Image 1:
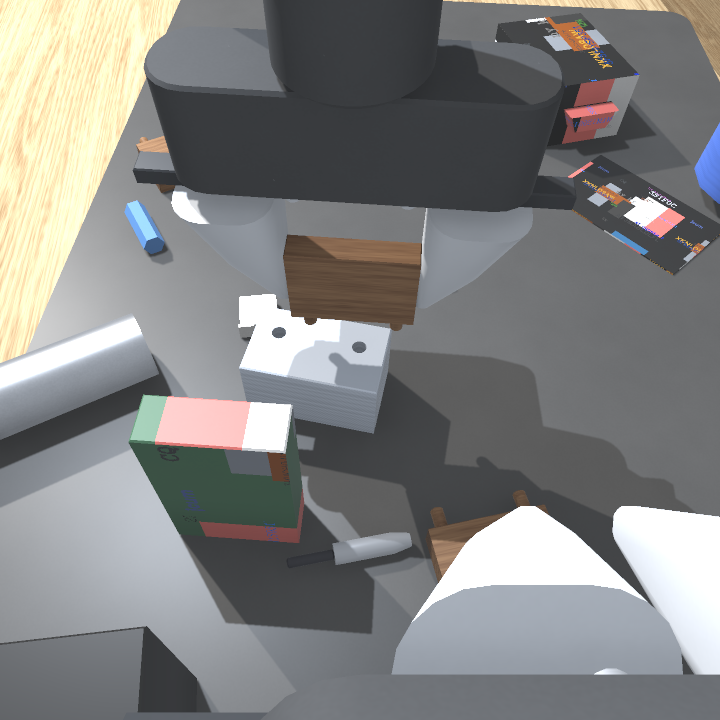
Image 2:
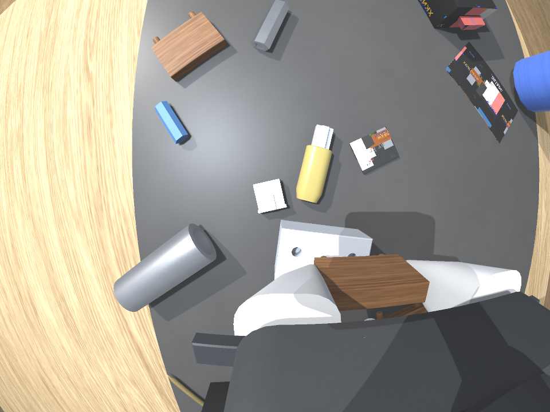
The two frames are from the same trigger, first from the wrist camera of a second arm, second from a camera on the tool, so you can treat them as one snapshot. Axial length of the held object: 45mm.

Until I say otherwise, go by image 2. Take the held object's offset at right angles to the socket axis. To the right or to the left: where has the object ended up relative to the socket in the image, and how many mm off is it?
To the right, 14.2 mm
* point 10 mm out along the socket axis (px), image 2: (328, 260)
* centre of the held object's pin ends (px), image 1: (353, 323)

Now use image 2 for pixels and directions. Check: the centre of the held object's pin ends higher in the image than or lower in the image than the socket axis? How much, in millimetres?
higher, 0.8 mm

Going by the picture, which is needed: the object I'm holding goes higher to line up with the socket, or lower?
lower

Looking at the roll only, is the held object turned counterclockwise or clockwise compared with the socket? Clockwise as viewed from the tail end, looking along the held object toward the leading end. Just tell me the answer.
counterclockwise

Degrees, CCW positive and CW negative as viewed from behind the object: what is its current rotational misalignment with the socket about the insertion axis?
7°
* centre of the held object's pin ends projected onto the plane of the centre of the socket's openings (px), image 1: (352, 340)
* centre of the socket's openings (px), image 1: (318, 339)
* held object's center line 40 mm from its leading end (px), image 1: (353, 258)

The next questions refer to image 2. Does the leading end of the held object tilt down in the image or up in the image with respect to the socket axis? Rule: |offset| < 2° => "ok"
up

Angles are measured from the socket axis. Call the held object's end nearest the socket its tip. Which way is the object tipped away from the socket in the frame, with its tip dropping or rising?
rising
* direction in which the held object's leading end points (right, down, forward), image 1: [-0.01, 0.52, 0.85]
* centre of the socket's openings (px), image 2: (325, 255)
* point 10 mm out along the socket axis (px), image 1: (318, 324)
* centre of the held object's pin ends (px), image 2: (352, 258)
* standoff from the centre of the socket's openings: 11.3 mm
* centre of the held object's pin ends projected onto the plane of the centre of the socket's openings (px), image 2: (347, 253)
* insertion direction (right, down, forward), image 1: [-0.02, 0.59, 0.81]

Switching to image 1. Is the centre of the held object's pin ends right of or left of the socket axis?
right

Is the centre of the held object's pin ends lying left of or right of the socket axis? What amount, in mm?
right, 14.2 mm
